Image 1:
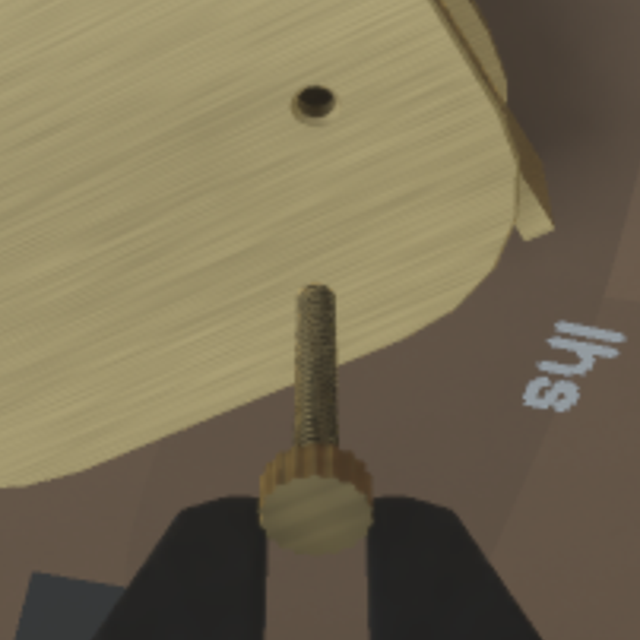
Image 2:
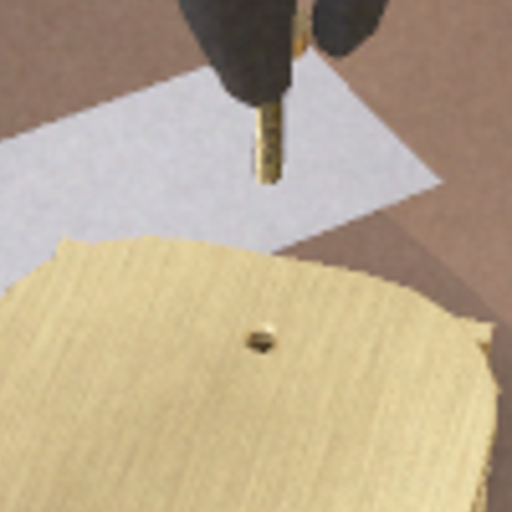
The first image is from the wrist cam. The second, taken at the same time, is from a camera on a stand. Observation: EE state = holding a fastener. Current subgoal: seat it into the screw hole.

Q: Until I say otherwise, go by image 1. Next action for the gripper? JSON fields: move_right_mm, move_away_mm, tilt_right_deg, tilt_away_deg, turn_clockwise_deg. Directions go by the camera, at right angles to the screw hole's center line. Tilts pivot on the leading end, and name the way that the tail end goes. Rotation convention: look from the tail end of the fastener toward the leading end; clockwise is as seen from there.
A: {"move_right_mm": 0.0, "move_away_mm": 0.0, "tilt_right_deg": 0, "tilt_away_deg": 0, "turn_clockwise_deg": 0}
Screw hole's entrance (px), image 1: [316, 106]
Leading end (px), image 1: [316, 298]
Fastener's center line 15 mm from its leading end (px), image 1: [316, 457]
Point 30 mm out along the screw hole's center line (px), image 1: [316, 361]
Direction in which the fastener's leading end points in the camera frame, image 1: [0.00, -0.47, 0.88]
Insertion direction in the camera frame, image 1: [0.00, -0.48, 0.88]
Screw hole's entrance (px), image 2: [262, 338]
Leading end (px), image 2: [268, 175]
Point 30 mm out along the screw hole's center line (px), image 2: [269, 127]
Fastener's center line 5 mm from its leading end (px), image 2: [269, 138]
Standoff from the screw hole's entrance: 24 mm
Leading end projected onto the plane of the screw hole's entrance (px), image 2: [262, 338]
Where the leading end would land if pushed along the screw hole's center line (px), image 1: [316, 106]
